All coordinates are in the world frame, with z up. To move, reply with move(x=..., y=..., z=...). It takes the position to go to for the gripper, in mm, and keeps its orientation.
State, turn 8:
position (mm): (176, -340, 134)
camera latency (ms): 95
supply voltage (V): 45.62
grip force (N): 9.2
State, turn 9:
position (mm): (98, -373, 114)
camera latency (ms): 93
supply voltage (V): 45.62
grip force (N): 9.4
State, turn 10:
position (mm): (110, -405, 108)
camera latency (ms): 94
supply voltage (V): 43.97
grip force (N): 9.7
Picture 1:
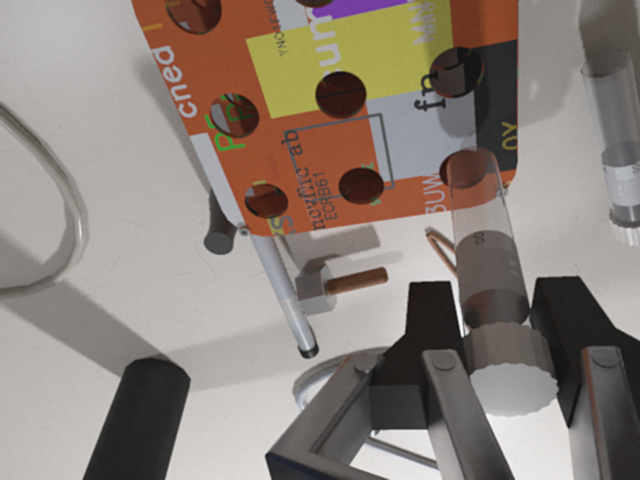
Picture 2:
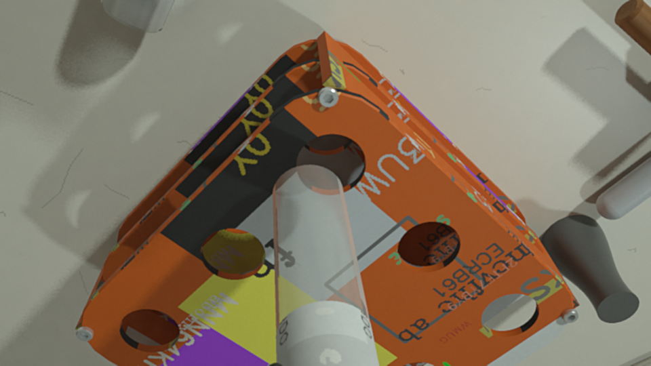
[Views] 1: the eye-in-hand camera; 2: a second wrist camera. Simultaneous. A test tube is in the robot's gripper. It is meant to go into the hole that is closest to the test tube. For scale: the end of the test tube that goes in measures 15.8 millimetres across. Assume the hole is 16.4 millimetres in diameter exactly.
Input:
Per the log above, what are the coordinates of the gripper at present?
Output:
(110, -405, 108)
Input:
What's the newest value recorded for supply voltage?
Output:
43.97 V
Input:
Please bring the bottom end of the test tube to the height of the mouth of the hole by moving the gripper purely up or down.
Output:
move(x=110, y=-405, z=101)
